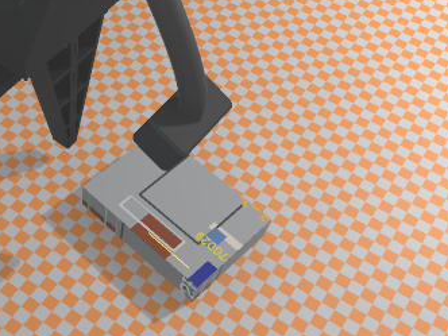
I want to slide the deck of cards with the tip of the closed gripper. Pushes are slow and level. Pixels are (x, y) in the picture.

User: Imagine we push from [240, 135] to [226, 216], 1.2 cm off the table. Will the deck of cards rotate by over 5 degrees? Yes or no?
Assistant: Yes
